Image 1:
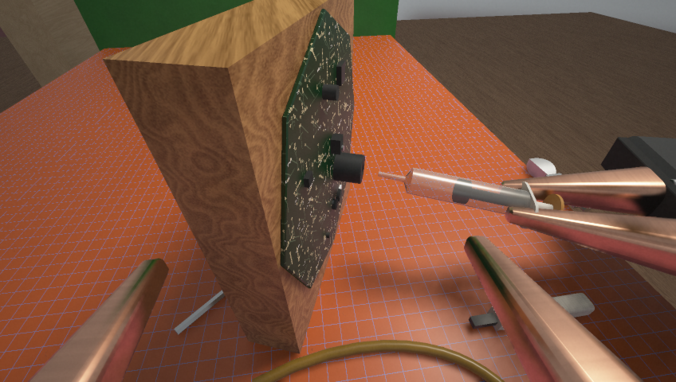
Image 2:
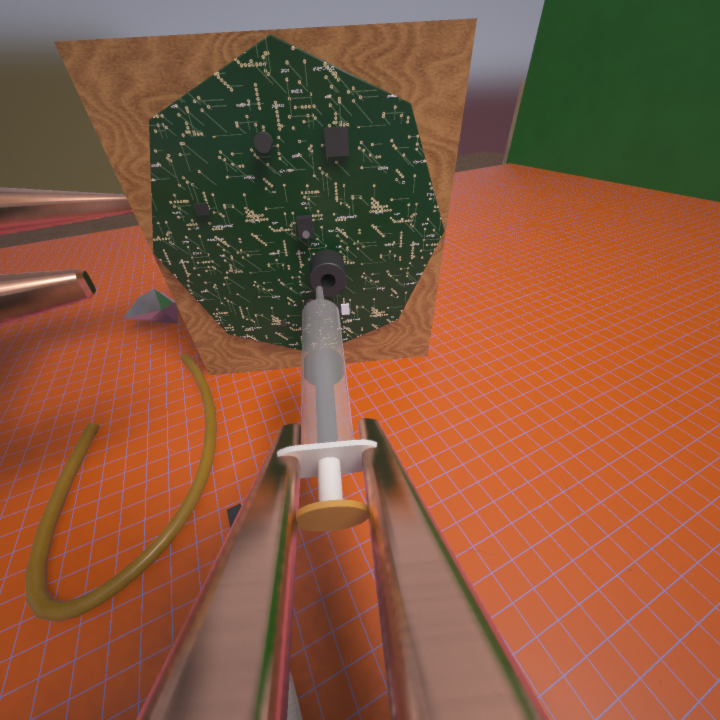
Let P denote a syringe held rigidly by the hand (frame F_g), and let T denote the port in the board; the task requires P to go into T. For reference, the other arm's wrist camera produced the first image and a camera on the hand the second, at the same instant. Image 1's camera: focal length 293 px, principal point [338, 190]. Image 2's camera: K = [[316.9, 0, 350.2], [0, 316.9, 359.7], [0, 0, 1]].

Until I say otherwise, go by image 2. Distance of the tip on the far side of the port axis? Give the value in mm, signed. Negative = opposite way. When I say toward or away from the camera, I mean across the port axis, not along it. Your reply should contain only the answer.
-1.1

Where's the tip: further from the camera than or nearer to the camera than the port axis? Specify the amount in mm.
Nearer, 1.1 mm

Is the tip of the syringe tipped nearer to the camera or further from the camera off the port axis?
Nearer

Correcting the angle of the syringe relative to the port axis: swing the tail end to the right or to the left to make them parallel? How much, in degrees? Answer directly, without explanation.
Left, 1 degree
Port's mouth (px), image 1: [362, 169]
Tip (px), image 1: [378, 173]
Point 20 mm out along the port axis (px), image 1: [395, 173]
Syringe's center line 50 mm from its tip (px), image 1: [463, 191]
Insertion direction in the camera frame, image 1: [-0.97, -0.14, 0.17]
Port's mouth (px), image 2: [328, 280]
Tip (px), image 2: [319, 288]
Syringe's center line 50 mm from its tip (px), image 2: [323, 370]
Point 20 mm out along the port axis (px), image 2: [329, 301]
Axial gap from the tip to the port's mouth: 10.0 mm
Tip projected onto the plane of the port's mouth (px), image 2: [319, 278]
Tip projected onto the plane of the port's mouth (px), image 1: [361, 171]
